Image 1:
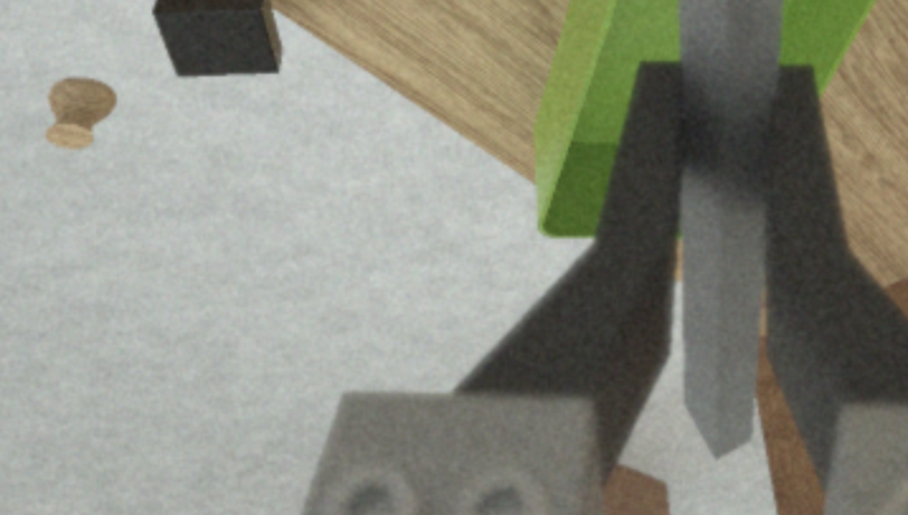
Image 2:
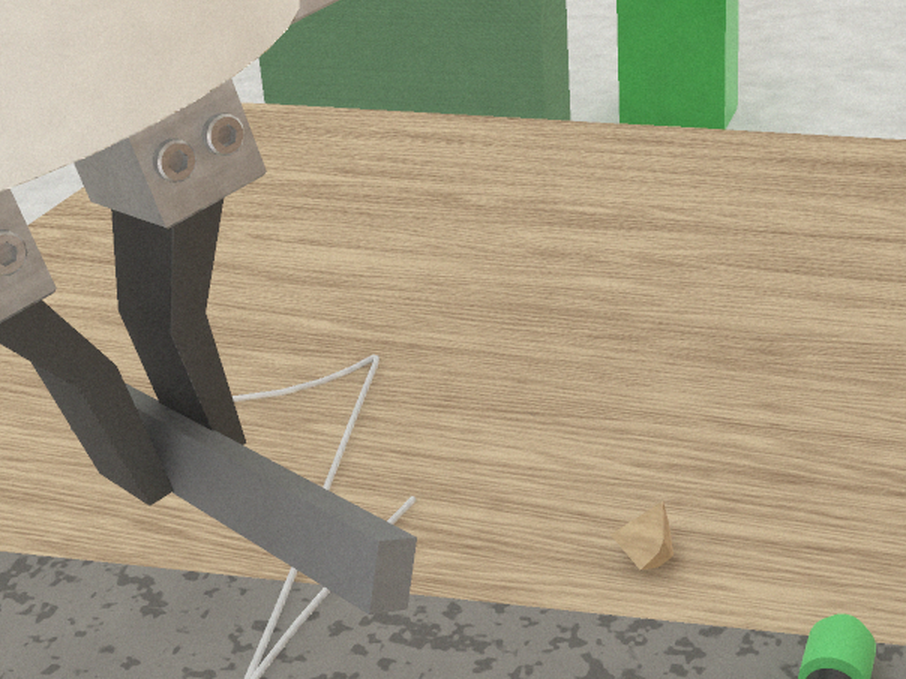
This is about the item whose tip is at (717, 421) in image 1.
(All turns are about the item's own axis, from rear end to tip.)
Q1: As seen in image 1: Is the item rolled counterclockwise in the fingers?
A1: yes
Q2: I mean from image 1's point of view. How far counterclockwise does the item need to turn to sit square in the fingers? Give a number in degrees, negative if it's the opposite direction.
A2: -31
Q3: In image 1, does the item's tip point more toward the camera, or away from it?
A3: away
